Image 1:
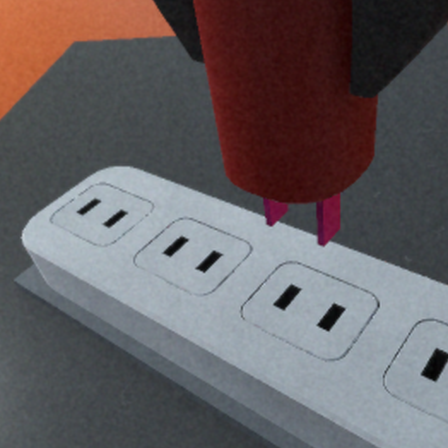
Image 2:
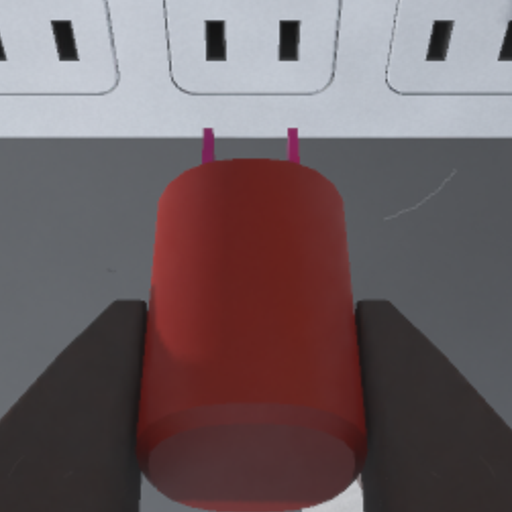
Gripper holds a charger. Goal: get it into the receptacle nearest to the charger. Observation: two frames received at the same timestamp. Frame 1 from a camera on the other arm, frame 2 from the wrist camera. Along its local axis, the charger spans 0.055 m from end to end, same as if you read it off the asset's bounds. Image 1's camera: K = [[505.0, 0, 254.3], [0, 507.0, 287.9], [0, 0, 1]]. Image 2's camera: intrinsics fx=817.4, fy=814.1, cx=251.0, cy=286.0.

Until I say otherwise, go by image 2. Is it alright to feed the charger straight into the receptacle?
Yes. It's lined up and straight, so push it straight in.
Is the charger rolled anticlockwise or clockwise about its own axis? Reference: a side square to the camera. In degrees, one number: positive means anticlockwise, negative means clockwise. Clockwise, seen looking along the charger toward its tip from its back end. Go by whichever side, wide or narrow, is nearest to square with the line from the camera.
0
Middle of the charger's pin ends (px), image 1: (302,228)
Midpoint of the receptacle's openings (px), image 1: (308,306)
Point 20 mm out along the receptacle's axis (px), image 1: (305,247)
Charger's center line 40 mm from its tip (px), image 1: (290,27)
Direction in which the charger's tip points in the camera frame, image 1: [0.11, 0.67, 0.73]
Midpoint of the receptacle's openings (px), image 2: (252,41)
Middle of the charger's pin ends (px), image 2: (250,142)
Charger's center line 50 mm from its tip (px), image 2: (251,434)
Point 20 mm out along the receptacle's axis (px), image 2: (252,118)
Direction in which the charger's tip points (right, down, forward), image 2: [0.00, -0.79, 0.61]
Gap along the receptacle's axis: 25.4 mm
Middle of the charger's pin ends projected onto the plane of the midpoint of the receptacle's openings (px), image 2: (250,42)
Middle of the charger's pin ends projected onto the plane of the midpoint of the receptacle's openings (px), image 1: (307,306)
